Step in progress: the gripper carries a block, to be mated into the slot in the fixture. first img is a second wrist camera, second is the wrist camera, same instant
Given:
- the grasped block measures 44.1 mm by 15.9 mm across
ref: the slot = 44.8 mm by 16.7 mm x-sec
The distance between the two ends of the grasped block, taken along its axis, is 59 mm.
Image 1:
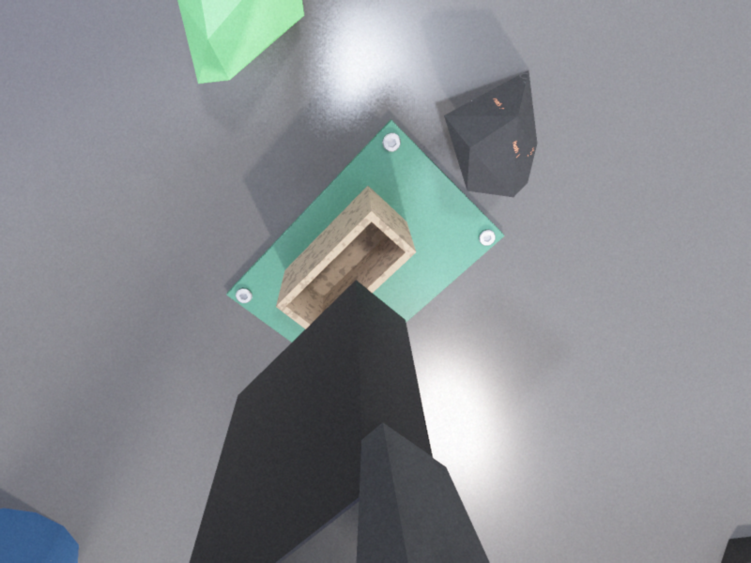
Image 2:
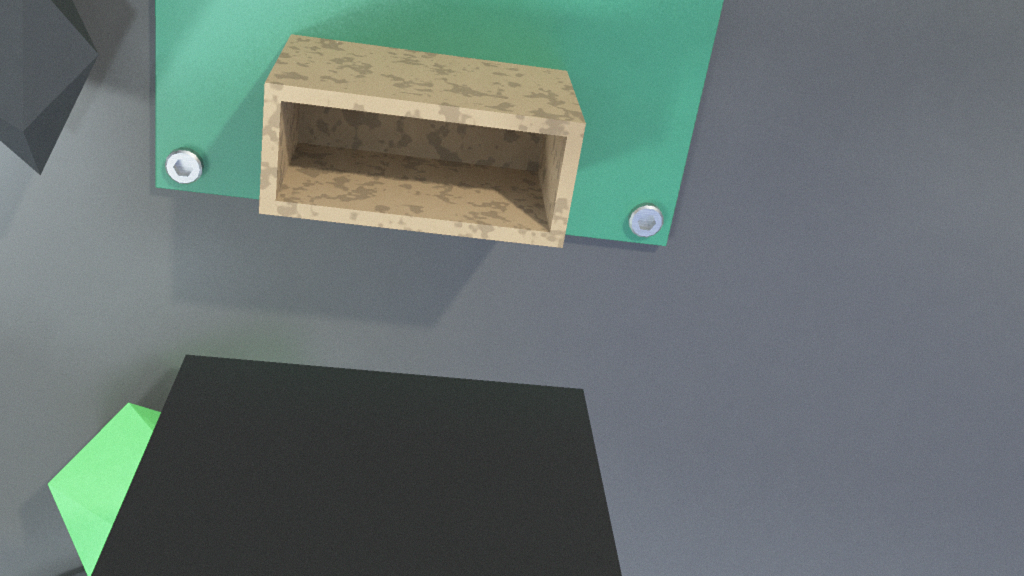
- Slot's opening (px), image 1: (344, 279)
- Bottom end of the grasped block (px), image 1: (319, 357)
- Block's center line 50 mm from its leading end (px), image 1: (304, 546)
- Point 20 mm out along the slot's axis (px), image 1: (344, 308)
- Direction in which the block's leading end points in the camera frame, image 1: [-0.05, -0.46, 0.89]
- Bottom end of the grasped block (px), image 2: (382, 429)
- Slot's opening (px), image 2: (420, 169)
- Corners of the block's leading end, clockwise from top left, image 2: (186, 353), (582, 387), (561, 499), (186, 471)
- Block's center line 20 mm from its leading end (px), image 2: (371, 546)
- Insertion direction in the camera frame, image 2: [-0.05, -0.46, 0.89]
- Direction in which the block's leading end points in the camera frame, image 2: [-0.05, -0.46, 0.89]
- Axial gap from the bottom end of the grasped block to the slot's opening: 58.3 mm
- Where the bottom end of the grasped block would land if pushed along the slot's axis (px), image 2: (402, 224)
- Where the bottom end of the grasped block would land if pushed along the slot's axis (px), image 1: (327, 259)
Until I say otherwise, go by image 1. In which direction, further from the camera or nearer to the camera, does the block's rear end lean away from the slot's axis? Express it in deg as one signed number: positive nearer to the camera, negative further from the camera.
0
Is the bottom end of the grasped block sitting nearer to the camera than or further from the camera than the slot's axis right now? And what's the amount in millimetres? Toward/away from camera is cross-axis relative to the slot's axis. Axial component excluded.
Nearer, 7.9 mm
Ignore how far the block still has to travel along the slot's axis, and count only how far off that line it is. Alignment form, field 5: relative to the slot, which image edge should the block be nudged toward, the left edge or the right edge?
Right edge
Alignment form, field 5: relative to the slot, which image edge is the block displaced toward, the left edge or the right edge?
Left edge
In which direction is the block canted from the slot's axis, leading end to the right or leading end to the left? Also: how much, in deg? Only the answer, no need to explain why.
0 deg
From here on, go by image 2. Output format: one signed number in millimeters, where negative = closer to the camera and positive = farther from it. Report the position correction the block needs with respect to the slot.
-10.0
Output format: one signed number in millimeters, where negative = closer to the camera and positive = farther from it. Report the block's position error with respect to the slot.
10.0
